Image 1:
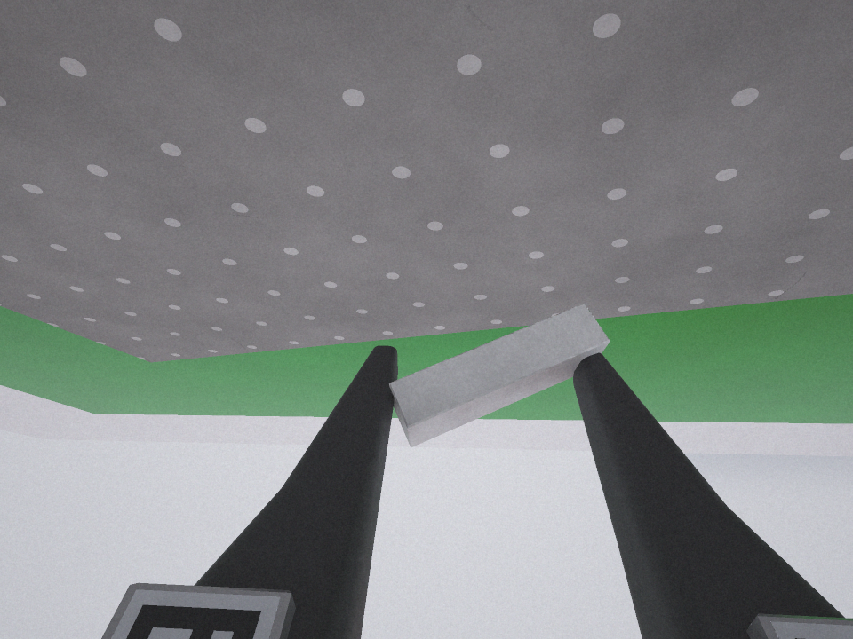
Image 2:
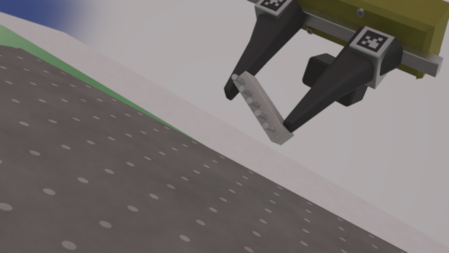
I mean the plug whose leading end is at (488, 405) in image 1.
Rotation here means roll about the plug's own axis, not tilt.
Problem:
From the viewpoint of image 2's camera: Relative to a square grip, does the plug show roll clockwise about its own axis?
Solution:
yes
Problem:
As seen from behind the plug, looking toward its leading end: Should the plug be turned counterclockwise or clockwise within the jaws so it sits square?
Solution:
clockwise
